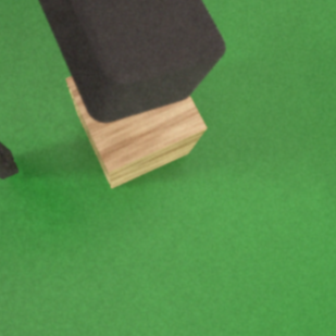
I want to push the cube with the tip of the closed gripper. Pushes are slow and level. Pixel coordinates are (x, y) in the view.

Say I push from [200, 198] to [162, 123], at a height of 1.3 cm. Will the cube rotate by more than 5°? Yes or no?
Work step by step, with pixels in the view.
In the view, it goes mostly up.
The center of mass is at [133, 120]. Projected to the push's height, it's at [133, 126].
The push's line passes right of the center of mass.
Pushing up, right of the center of mass, turns it counterclockwise.
Answer: Yes
